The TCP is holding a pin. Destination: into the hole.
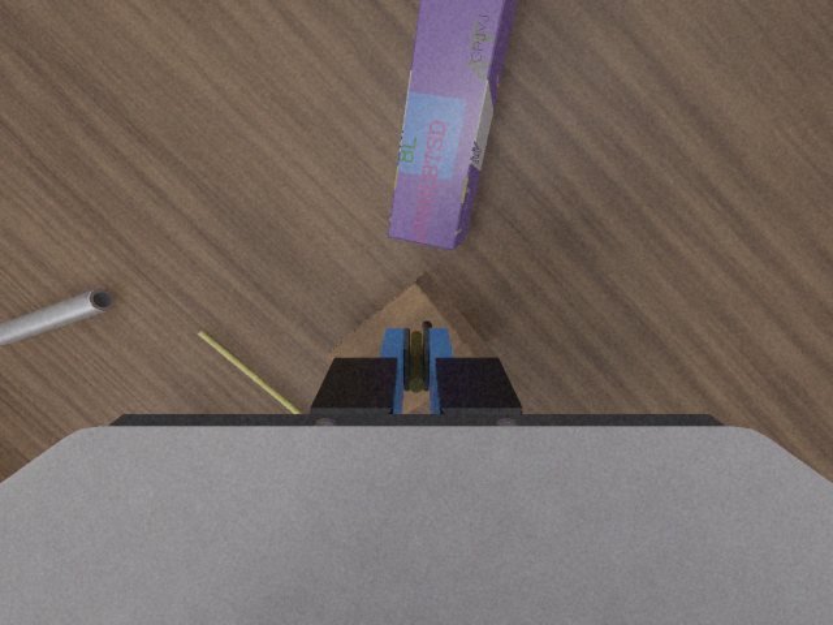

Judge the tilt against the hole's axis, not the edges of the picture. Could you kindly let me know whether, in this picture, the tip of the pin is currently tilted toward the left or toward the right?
The tip is tilted toward the left.
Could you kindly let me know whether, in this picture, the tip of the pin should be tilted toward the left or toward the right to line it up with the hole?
The tip should be tilted toward the right.
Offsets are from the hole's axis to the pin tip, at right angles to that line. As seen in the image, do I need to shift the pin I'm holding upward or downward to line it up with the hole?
downward
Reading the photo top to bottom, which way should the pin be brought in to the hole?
Toward the bottom
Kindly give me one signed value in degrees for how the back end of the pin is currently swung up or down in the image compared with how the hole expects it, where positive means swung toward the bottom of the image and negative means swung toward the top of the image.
-4°
